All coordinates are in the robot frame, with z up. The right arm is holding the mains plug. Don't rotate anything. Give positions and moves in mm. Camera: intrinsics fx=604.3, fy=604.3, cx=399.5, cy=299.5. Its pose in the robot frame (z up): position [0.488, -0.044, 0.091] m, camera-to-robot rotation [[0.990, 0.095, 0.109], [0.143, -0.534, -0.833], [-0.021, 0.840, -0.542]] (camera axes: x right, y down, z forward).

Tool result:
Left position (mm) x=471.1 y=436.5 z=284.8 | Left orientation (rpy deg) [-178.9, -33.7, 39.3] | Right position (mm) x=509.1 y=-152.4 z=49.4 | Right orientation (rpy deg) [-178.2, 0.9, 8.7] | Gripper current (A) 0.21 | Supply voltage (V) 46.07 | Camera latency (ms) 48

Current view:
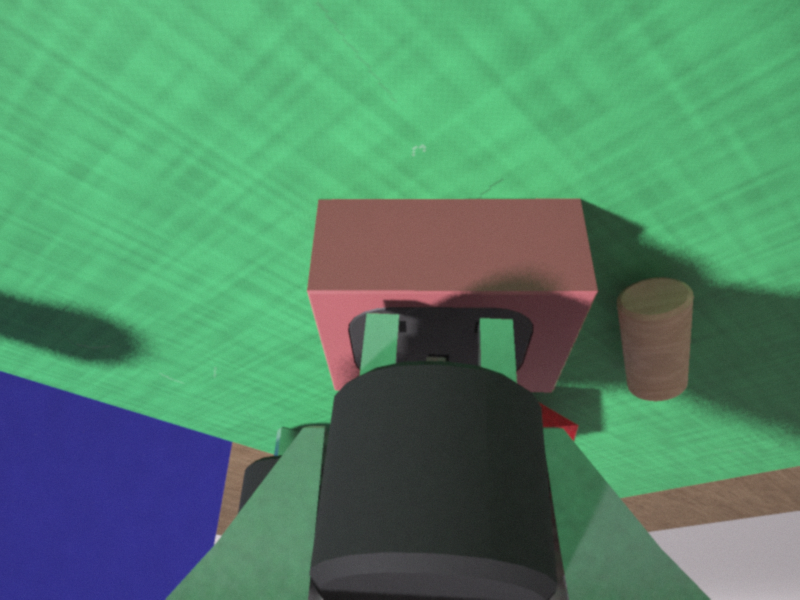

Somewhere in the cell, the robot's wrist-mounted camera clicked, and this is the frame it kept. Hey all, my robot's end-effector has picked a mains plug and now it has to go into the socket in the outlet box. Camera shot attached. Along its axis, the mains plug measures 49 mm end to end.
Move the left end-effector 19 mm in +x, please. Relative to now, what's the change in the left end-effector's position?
x=19.0 y=0.0 z=0.0
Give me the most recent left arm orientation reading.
[-178.9, -33.7, 39.3]
